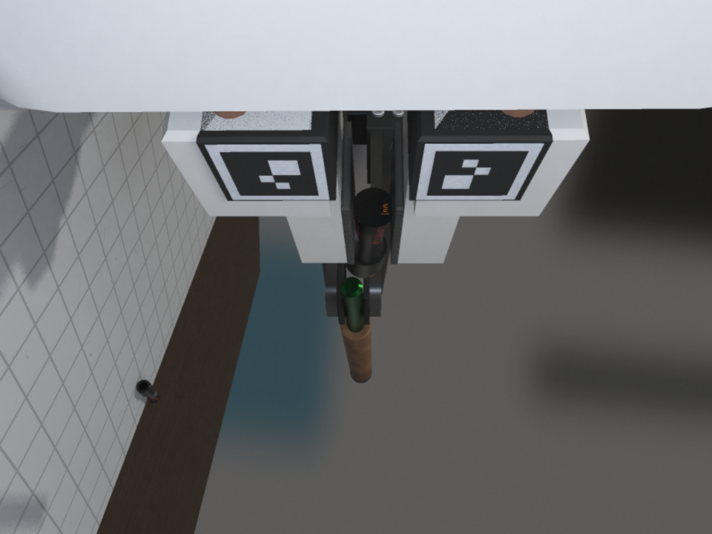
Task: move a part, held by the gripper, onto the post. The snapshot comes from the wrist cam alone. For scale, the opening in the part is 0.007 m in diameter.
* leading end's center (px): (363, 260)
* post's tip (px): (351, 285)
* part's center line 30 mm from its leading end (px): (371, 219)
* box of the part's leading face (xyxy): [344, 242, 382, 278]
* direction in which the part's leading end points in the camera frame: [-0.05, 0.30, 0.95]
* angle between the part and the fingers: 5.1°
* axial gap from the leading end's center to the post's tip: 8.9 mm
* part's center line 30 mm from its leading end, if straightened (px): (361, 213)
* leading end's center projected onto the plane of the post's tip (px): (364, 270)
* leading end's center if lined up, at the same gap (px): (350, 275)
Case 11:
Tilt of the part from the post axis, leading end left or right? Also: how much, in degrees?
left, 4.0°
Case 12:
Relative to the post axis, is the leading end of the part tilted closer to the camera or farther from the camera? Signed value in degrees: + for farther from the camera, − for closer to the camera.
3.3
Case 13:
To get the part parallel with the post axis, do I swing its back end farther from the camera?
yes
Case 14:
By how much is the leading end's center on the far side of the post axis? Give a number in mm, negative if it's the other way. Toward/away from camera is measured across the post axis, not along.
4.5
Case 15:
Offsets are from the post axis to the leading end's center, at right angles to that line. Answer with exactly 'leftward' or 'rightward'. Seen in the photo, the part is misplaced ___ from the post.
rightward
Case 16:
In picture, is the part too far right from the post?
Yes
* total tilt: 5.2°
